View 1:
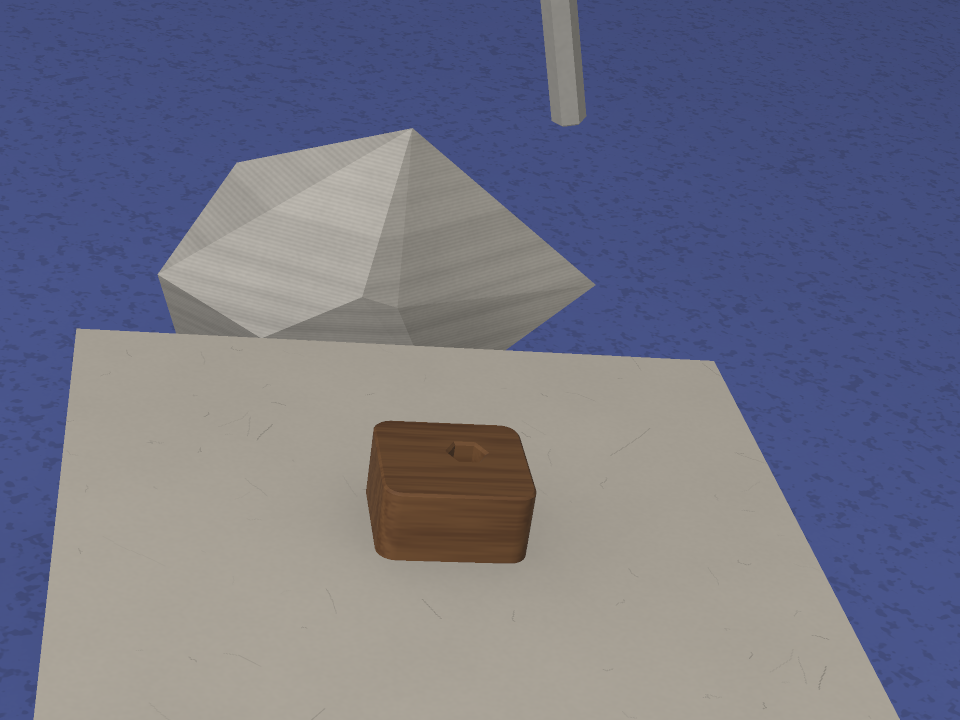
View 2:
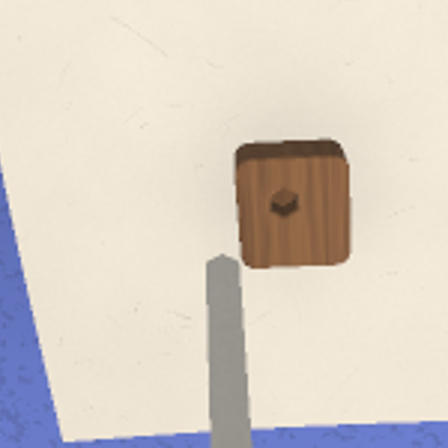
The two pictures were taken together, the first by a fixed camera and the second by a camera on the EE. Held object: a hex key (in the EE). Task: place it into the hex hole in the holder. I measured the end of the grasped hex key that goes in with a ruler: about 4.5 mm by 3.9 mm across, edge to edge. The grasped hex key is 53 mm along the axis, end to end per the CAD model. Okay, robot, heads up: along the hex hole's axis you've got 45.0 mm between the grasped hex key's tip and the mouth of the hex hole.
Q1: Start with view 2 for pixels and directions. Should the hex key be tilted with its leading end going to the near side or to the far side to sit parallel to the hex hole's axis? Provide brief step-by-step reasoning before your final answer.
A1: If it were straight, the hex key would be seen about 24° from end-on
It's seen about 38° from end-on
Its rear end leans 38 - 24 = 14° to the far side, so its leading end points to the near side
So: Far side
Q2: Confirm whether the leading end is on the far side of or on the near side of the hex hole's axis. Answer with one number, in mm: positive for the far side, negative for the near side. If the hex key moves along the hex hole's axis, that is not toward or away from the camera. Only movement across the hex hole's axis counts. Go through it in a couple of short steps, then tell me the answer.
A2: View 2: leading end at [222, 267], hex hole at [283, 203]
View 1: leading end at [569, 120], hex hole at [467, 451]
Let g be the gap along the axis, d the offset away from view 2's camera, and s the offset to the right in view 2
s ≈ -8.8 mm
In view 2 it looks 6.7 mm out along the axis: 0.34 g + 0.94 d + 0.08 s = 6.7
In view 1 it looks 44.0 mm out along the axis: 0.86 g - 0.1 d - 0.5 s = 44.0
Solving: g = 45.1 mm, d = -8.4 mm
So: -8.4
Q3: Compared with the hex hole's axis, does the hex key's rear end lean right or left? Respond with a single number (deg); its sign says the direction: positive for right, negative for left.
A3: 2
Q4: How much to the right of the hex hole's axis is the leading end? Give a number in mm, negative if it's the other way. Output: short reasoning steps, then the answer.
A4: Leading end at [222, 267], hex hole at [283, 203]
Gap along the axis ≈ 45.0 mm
Pushed straight in, it lands at [227, 158]
Its miss has a component of 53.9 px left
Scale that way ≈ 6.1 px/mm
Offset = 53.9 / 6.1 = 8.8 mm
So: -8.8
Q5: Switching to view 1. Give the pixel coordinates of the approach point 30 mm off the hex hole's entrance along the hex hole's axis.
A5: [497, 250]
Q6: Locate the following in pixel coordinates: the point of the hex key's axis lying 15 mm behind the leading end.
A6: [559, 9]
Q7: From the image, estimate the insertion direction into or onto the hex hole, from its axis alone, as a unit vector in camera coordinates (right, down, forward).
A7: [-0.13, 0.88, 0.47]
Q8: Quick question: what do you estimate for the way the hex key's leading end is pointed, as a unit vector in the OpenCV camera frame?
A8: [0.11, 0.85, 0.52]
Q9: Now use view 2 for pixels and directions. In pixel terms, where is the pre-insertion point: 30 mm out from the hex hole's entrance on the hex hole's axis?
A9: [293, 276]
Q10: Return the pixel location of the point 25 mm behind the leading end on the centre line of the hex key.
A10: [229, 424]
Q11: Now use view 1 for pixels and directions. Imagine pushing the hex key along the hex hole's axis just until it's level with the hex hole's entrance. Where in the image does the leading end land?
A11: [519, 421]
